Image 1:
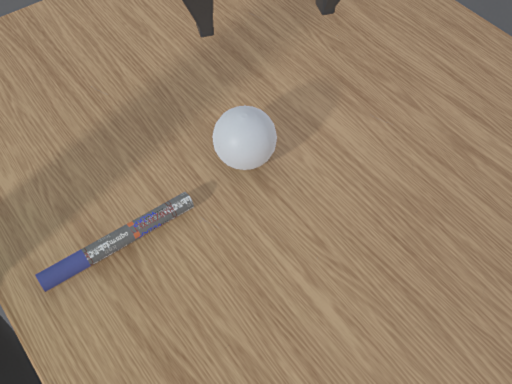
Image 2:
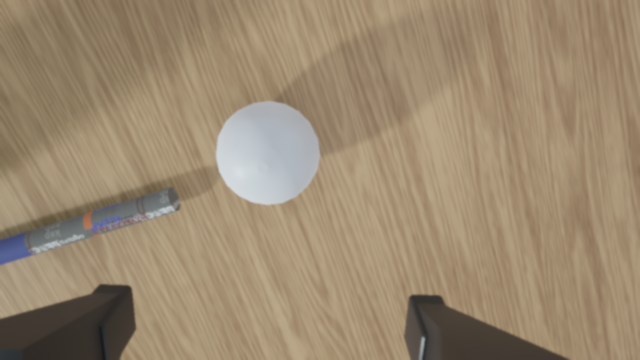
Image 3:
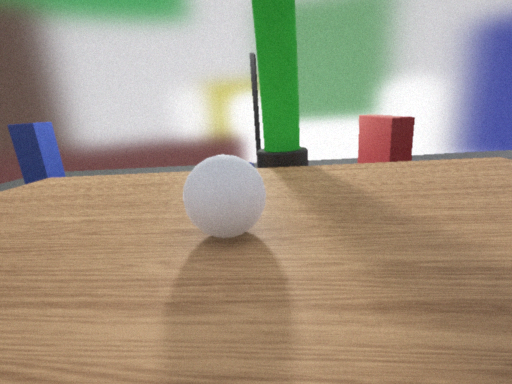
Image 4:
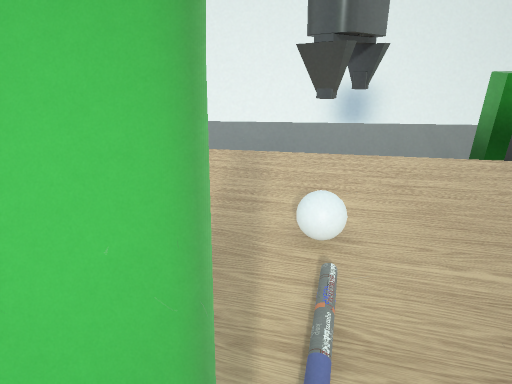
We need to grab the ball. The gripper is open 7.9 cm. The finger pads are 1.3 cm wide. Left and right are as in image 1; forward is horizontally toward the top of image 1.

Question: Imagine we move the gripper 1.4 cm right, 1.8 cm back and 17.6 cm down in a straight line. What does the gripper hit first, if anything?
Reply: The ball
